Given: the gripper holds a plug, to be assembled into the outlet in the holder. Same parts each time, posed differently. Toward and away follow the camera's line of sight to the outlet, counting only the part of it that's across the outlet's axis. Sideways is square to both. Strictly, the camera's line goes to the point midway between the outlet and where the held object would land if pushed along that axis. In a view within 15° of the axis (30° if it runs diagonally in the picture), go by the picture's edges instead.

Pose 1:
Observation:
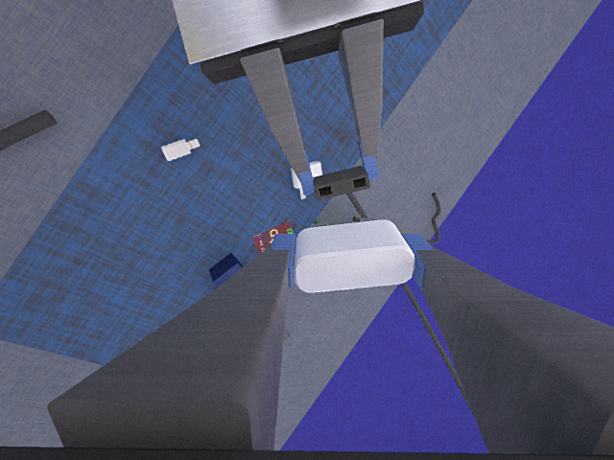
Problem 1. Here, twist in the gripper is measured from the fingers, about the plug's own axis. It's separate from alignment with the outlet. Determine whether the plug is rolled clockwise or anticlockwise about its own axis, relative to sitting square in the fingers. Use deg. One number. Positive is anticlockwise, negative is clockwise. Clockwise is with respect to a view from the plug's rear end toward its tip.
7

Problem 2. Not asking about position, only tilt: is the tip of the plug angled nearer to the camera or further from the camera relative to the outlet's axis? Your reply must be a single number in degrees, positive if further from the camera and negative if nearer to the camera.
2

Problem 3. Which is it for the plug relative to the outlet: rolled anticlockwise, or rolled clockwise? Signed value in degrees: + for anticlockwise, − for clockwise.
-6
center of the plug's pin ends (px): [342, 224]

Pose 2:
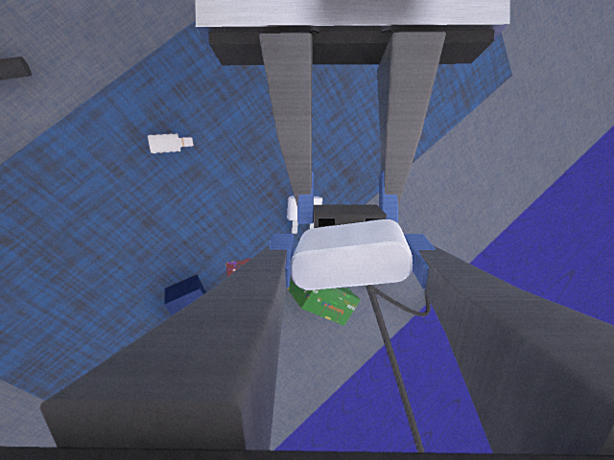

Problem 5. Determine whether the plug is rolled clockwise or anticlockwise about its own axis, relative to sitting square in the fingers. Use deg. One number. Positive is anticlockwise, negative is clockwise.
10

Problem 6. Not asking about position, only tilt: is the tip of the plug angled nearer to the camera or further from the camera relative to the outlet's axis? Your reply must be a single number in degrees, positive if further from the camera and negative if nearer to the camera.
0

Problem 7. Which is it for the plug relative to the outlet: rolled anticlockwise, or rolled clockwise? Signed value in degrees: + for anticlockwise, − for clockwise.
10
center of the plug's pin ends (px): [350, 226]

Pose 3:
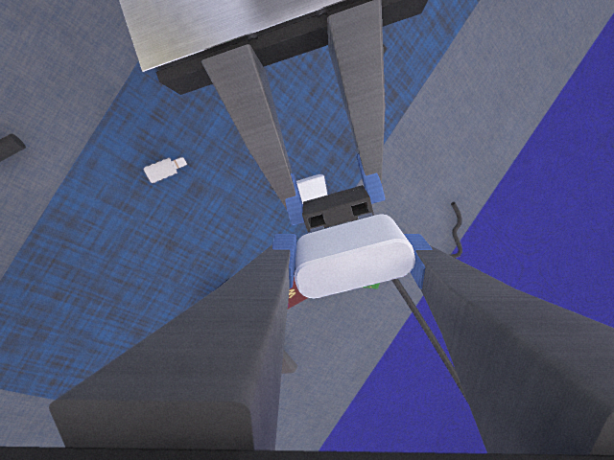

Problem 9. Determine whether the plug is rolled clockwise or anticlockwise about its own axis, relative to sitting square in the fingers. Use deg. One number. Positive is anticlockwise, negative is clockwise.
16

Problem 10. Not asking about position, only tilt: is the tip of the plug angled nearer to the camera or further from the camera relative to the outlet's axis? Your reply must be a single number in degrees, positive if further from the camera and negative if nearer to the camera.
0

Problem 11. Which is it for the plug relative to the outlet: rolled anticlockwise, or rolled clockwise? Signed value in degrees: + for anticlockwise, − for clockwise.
0
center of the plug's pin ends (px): [341, 224]

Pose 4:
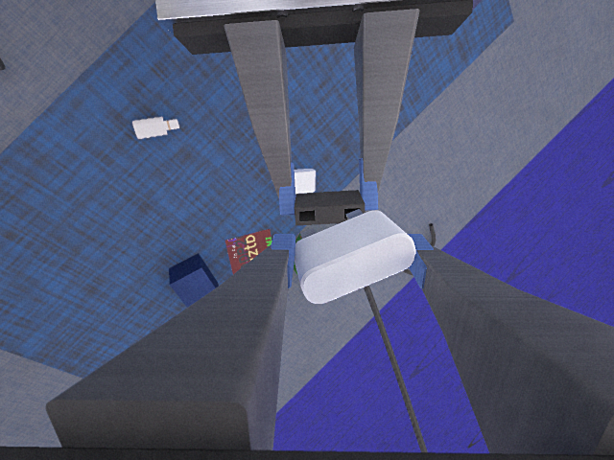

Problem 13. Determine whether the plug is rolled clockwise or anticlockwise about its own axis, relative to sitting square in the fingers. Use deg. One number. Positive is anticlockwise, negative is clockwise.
21

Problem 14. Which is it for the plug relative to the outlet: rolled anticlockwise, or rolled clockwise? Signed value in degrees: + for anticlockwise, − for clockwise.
17
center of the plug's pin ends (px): [330, 224]

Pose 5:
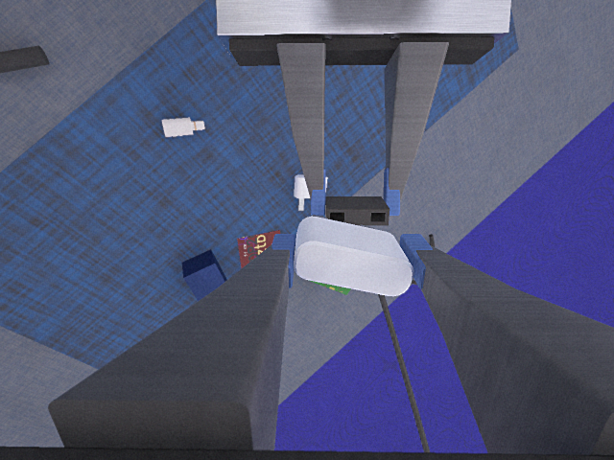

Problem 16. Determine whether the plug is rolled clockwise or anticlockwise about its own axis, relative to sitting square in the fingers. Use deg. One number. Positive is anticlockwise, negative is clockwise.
-13

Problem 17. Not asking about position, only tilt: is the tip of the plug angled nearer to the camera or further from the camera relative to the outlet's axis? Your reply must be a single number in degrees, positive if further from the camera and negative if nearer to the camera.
0

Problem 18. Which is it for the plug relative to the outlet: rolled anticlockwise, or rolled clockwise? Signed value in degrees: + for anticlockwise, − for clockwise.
-13
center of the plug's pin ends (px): [342, 224]

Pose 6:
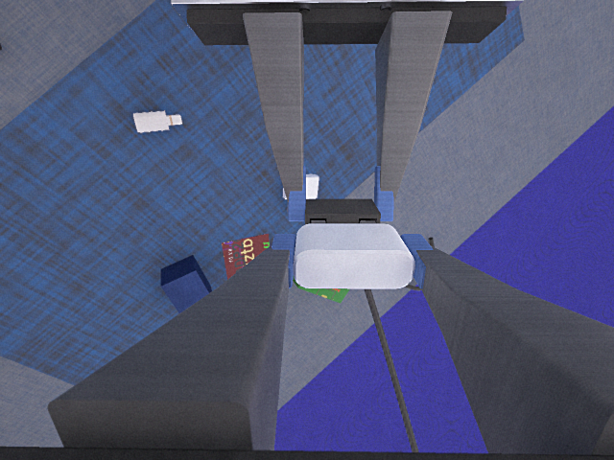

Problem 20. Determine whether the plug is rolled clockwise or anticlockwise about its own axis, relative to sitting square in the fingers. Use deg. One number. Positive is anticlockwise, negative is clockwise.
0

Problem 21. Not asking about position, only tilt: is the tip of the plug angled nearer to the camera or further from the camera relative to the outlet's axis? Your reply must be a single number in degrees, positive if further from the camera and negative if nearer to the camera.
0

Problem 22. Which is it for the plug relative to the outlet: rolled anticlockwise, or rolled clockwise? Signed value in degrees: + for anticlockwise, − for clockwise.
0
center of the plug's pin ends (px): [342, 224]
